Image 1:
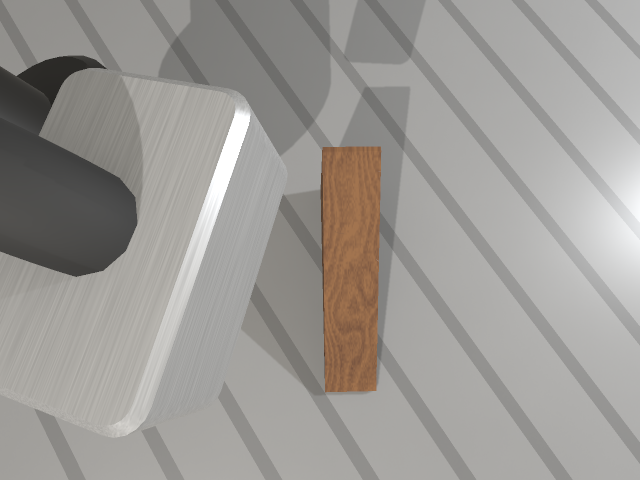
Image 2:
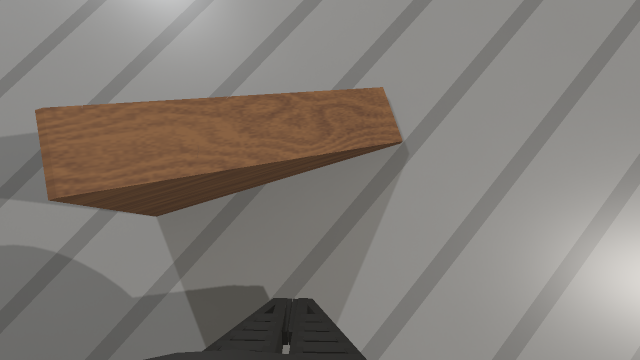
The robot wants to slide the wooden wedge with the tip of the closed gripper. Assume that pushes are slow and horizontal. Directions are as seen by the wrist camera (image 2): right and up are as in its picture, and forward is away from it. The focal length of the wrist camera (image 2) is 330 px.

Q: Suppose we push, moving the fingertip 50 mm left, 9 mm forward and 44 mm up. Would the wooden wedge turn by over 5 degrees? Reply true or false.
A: true
